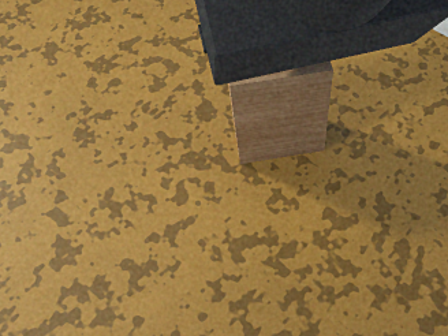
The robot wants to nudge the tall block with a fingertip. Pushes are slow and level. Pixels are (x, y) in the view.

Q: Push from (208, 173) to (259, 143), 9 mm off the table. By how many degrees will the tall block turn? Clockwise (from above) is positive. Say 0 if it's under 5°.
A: 0
